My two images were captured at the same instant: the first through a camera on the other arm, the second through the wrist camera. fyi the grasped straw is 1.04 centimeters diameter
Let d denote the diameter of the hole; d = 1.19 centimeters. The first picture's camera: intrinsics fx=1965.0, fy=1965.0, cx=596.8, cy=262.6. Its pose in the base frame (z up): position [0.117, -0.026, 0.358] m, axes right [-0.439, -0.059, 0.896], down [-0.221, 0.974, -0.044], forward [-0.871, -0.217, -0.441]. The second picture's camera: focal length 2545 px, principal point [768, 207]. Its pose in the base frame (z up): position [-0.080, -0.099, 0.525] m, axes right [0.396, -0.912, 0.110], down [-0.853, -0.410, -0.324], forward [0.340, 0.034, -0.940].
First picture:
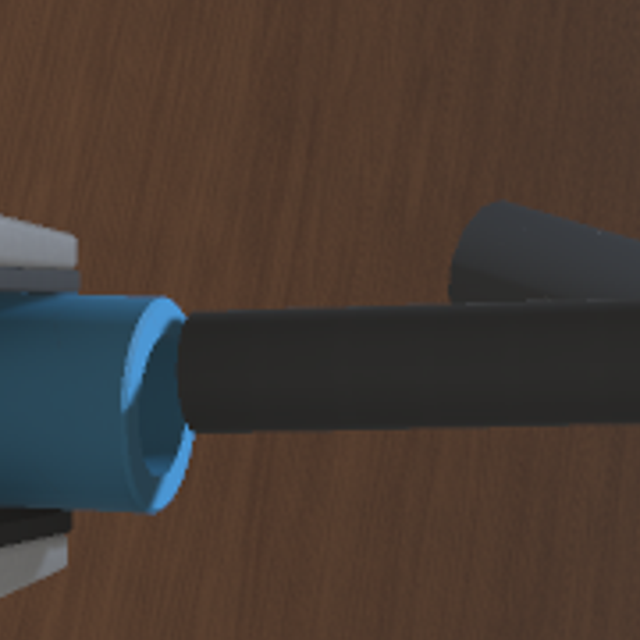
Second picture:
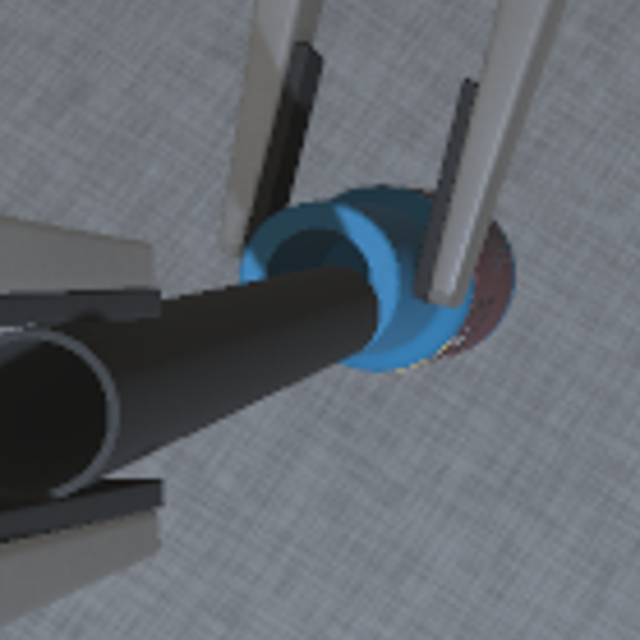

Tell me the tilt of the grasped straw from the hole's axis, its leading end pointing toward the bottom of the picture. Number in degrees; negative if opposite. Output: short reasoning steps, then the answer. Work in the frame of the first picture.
Leading end at [196, 372]
30 mm back along its center line: [549, 363]
If it were straight, that would be at [549, 387]
The difference has a component of 23.8 px toward the top of the picture
At about 12.15 px/mm, that's 23.8 / 12.15 = 2.0 mm
Its rear end leans asin(2.0 / 30) = 4° that way, so its leading end points toward the bottom of the picture
So: +4
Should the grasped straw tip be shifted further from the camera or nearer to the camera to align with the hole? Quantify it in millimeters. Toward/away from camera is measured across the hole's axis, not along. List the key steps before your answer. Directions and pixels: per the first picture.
Leading end at [196, 372], hole at [163, 405]
Gap along the axis ≈ 1.8 mm
Pushed straight in, it lands at [176, 371]
Its miss has a component of 10.6 px further from the camera
Scale that way ≈ 4.0 px/mm
Offset = 10.6 / 4.0 = 2.6 mm
So: Nearer, 2.6 mm
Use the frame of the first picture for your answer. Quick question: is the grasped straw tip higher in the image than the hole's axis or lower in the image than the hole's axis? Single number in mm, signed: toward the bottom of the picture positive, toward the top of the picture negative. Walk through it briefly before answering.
Leading end at [196, 372], hole at [163, 405]
Gap along the axis ≈ 1.8 mm
Pushed straight in, it lands at [176, 371]
Its miss has a component of 34.1 px toward the top of the picture
Scale that way ≈ 12.0 px/mm
Offset = 34.1 / 12.0 = 2.8 mm
So: -2.8
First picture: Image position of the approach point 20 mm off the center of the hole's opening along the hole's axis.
[400, 415]
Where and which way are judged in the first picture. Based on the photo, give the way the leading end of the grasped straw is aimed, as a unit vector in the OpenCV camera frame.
[-0.99, 0.03, 0.11]
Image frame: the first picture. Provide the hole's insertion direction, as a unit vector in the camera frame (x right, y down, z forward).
[-0.99, -0.03, 0.12]
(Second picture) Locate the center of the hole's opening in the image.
[318, 282]
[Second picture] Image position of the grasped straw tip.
[332, 312]
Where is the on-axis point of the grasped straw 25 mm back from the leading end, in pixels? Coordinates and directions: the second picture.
[297, 324]
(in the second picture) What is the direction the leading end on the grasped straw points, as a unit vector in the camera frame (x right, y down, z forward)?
[-0.03, -0.01, 1.00]
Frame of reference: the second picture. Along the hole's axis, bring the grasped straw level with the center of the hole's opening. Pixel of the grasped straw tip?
[336, 312]
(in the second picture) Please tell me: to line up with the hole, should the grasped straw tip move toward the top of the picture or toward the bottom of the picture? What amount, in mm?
Up, 3.3 mm
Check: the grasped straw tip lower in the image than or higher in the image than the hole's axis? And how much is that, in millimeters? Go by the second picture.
Lower, 3.3 mm
